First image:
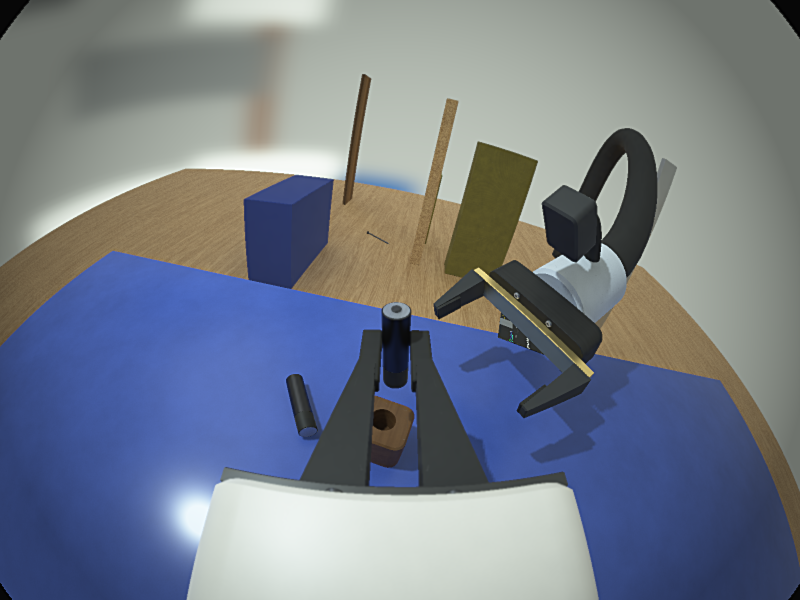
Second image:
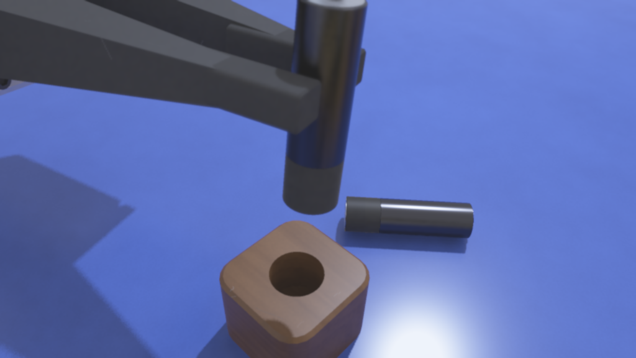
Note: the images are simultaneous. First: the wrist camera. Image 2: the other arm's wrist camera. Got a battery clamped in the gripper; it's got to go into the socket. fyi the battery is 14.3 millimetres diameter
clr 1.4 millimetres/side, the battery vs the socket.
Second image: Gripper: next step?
Swing the battery's upper end 4° left and 8° towards the camera, pivoting on its leading end. Shift the battery 3.5 mm left and 3.9 mm away from the camera. Then guide it straight in.
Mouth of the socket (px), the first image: (383, 419)
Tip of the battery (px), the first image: (395, 379)
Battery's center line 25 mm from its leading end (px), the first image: (395, 348)
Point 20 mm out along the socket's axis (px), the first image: (387, 402)
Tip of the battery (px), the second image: (310, 198)
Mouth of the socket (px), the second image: (296, 273)
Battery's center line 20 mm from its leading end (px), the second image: (318, 129)
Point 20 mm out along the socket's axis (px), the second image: (296, 229)
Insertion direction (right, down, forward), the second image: [-0.03, 0.74, 0.67]
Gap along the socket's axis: 36.0 mm
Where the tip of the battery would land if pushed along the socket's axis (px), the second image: (308, 284)
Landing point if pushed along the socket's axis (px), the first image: (386, 413)
